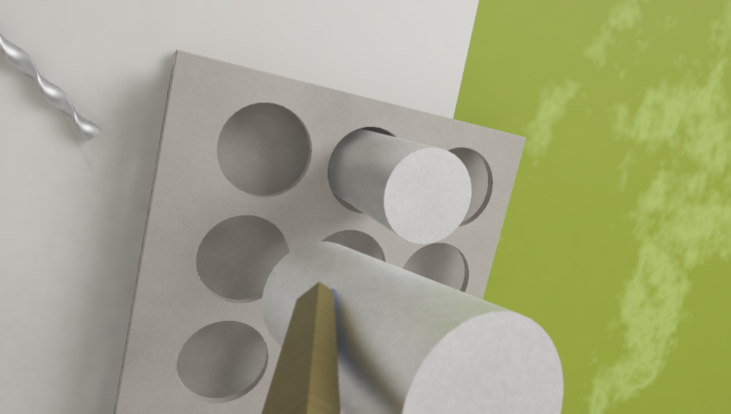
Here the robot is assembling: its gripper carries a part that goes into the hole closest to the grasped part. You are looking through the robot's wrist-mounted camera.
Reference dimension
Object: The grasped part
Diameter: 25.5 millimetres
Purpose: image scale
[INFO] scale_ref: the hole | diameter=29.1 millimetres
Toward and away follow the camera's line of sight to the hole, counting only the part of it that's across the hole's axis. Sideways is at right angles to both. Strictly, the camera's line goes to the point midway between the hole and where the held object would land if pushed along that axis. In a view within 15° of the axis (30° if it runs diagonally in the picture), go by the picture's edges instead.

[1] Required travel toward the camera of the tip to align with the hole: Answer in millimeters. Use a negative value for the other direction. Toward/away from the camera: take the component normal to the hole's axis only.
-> -4
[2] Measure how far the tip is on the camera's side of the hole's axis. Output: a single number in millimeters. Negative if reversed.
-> 4
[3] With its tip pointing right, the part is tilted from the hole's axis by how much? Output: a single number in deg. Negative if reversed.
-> -8.3
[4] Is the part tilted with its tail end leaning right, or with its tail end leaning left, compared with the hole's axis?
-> right
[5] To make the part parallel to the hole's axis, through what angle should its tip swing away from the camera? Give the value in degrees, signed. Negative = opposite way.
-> -3.5
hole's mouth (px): (244, 259)
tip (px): (318, 299)
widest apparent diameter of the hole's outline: 95 px
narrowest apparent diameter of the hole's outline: 86 px
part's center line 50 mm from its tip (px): (457, 391)
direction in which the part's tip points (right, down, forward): [-0.45, -0.09, 0.89]
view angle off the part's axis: 26.6°
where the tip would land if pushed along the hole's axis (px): (267, 230)
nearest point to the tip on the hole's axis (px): (285, 342)
